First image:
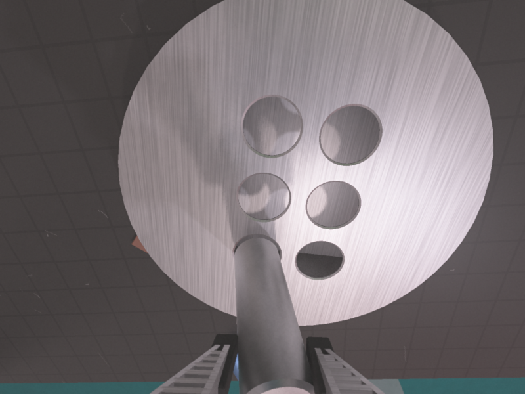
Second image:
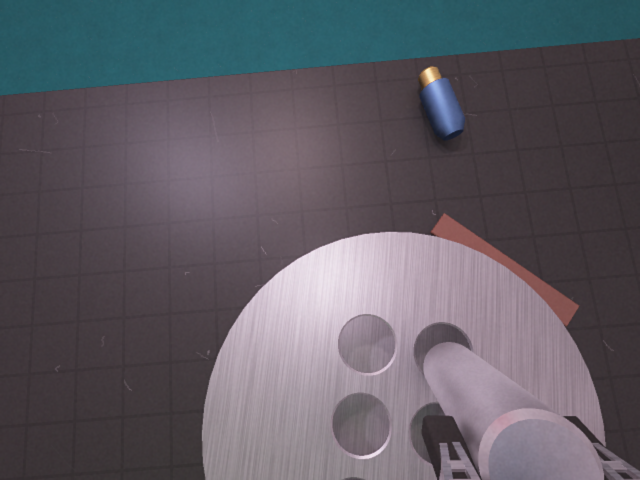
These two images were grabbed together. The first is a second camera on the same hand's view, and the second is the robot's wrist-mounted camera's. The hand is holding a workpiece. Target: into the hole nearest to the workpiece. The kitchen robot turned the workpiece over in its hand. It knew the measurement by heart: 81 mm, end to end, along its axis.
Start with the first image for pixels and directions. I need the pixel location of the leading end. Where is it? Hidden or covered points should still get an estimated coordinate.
x=256, y=254

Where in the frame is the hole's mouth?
x=257, y=254

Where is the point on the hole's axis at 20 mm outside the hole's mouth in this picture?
x=255, y=276

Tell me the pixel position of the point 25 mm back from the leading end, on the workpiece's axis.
x=260, y=284

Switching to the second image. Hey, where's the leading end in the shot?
x=450, y=368

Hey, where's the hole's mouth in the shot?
x=443, y=352

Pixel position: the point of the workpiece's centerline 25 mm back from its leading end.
x=466, y=386

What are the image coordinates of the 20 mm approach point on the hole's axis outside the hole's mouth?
x=461, y=363

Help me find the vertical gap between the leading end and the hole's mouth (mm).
7

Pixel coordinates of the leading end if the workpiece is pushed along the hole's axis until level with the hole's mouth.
x=444, y=364

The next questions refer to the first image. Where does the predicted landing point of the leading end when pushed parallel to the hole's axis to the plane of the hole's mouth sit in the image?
x=256, y=247

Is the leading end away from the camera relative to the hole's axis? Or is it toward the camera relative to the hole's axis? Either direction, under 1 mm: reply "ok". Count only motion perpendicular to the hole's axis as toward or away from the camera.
Toward

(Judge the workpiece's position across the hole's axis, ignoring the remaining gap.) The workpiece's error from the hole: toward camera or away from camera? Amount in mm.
Toward camera, 6 mm.

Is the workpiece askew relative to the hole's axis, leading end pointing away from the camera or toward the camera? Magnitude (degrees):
1° away

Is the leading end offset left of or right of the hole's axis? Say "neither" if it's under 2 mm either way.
neither

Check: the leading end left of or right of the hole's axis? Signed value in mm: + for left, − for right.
1

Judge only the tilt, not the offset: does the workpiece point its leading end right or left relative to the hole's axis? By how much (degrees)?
9° left

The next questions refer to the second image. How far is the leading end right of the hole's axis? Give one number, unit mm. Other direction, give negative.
0
